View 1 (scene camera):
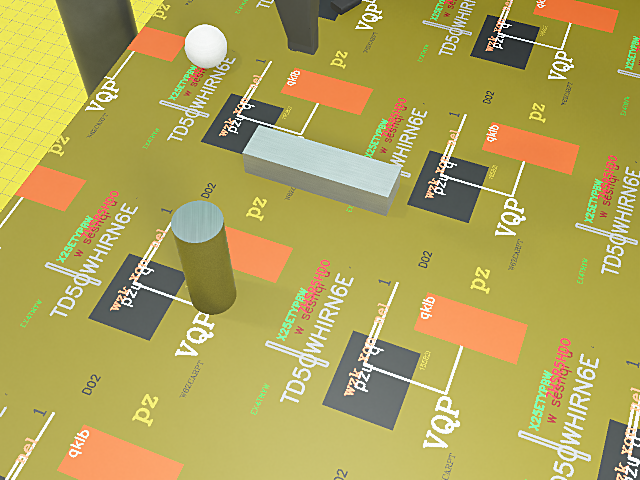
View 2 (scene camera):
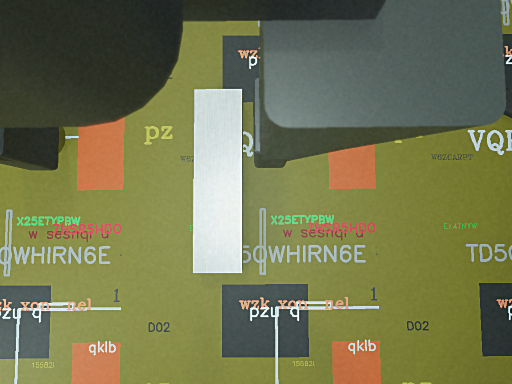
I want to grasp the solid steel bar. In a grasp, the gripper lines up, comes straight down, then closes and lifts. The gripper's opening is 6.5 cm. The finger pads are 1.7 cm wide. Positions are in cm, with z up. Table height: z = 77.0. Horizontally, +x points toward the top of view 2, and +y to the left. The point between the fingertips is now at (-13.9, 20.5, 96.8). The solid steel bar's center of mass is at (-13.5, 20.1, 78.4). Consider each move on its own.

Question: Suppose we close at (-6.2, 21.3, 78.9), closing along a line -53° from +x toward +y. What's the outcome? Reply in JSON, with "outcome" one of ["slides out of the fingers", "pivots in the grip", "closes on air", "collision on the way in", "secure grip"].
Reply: {"outcome": "slides out of the fingers"}

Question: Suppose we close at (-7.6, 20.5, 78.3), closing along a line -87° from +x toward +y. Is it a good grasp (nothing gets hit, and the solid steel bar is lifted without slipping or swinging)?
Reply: No.

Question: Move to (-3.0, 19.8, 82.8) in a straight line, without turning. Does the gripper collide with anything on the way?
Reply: No
